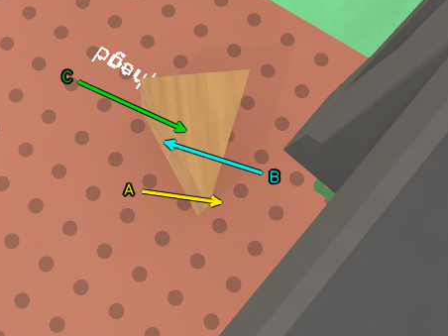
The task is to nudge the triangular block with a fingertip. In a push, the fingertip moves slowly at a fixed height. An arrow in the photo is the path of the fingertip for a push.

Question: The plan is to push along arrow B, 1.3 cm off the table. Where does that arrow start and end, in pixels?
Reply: From (261, 172) to (165, 142)

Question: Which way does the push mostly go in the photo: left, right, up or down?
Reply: left

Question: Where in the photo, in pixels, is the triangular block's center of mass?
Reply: (194, 130)

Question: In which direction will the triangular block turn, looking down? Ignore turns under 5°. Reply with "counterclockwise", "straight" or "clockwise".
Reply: clockwise
